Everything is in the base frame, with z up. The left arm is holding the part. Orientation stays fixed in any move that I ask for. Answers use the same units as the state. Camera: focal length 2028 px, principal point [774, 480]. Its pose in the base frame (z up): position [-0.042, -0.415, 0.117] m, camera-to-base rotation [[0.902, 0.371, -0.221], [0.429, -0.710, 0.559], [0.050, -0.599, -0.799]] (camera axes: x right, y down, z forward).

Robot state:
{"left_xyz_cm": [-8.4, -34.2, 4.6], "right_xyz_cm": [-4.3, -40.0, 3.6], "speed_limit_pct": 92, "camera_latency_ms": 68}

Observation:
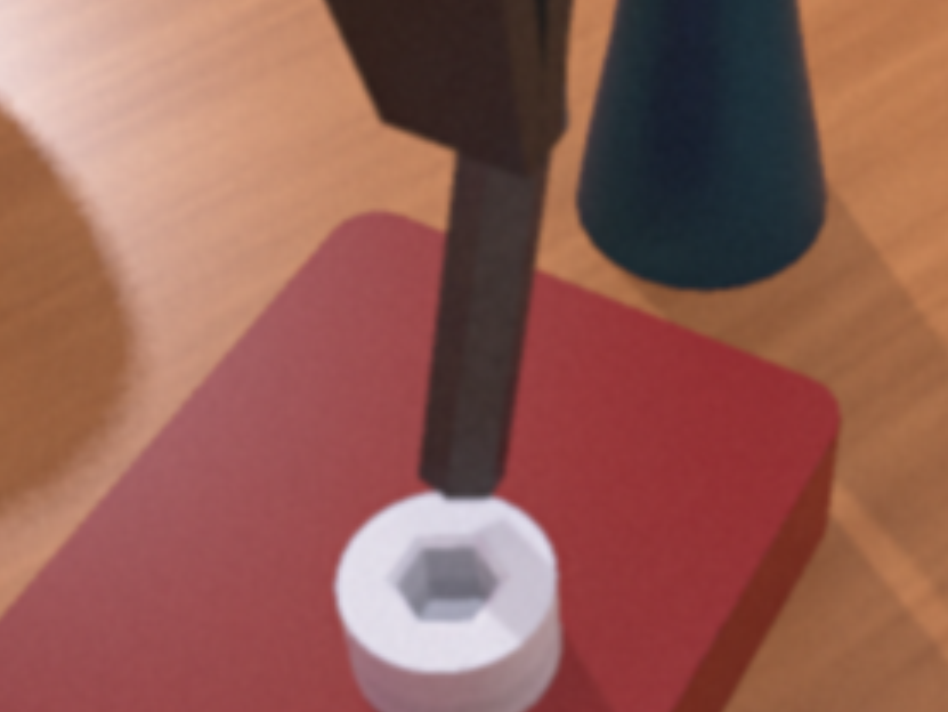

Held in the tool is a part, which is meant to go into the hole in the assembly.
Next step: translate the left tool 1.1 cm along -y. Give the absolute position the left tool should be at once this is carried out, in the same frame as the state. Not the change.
[-8.4, -35.3, 4.6]
